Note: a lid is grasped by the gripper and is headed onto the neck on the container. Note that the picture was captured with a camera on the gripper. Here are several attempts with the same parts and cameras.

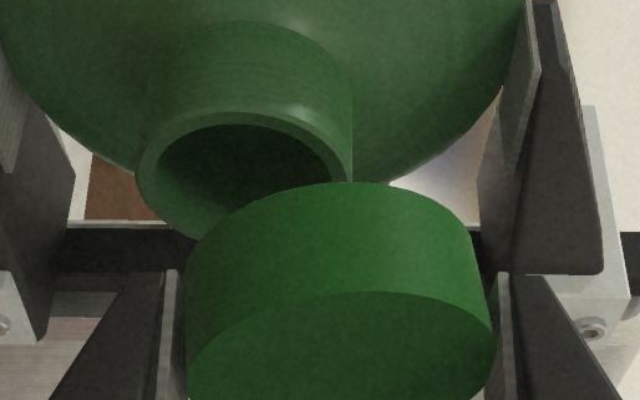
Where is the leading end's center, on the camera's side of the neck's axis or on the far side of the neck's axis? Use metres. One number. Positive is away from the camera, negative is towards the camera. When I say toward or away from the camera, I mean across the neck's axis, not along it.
-0.0010

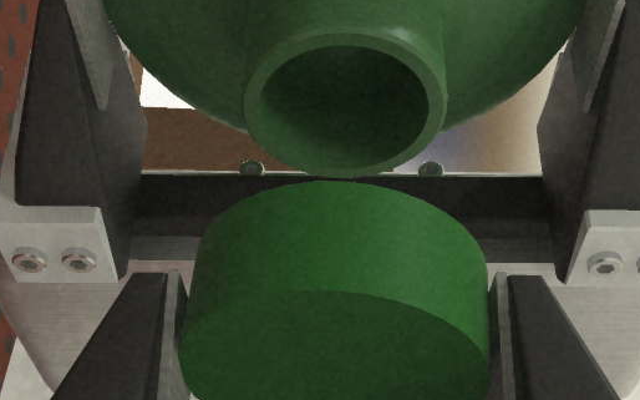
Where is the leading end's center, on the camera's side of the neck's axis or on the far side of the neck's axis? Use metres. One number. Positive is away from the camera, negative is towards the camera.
0.0008
